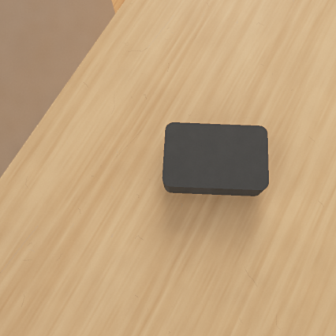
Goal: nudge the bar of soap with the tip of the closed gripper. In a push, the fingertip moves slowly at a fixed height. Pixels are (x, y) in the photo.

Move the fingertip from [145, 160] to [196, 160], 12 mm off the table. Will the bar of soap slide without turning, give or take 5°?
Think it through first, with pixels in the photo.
In the photo, it goes mostly right.
The center of mass is at [214, 159].
The push's line passes through the center of mass.
Pushing right, through the center of mass, slides it with almost no turn.
Answer: Yes.
